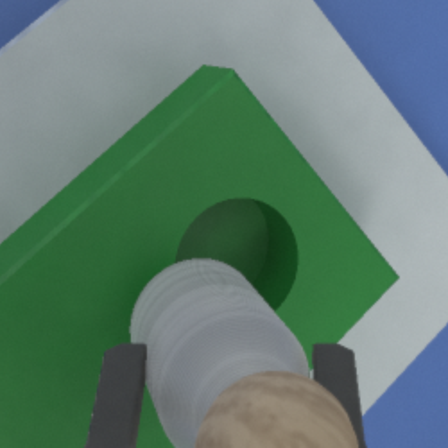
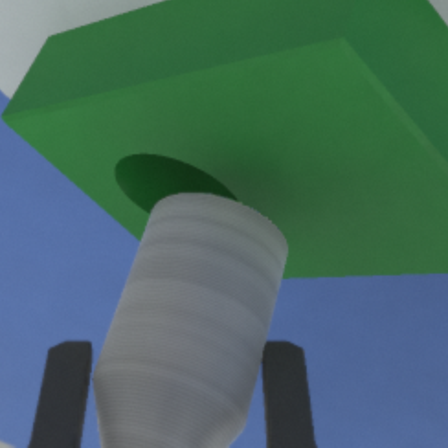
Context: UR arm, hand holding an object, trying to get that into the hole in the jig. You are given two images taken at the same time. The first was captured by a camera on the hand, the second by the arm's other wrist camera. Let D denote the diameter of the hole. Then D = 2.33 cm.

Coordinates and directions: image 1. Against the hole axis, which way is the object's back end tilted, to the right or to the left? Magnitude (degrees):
4 degrees left
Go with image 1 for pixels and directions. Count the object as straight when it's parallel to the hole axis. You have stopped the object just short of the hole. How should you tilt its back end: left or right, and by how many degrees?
Right, 4°
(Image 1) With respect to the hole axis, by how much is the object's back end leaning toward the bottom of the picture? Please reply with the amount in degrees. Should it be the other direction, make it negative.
+2
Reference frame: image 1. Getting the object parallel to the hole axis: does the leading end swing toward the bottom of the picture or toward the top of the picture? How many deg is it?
2 degrees down
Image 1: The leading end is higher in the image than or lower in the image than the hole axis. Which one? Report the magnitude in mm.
7 mm lower
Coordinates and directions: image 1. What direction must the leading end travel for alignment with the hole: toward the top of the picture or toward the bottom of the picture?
Up
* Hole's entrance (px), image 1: (237, 263)
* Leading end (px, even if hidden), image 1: (195, 323)
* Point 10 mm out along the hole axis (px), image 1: (257, 277)
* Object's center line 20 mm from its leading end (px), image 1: (223, 369)
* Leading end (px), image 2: (219, 231)
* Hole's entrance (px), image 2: (177, 195)
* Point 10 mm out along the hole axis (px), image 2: (155, 247)
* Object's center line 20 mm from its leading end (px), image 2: (182, 353)
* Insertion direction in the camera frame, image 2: [0.34, -0.71, 0.61]
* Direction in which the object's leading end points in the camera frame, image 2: [0.27, -0.71, 0.66]
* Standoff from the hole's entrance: 7 mm
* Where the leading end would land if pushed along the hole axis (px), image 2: (235, 191)
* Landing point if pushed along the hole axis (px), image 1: (183, 310)
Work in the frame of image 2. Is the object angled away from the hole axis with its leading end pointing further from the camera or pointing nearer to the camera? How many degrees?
3 degrees further
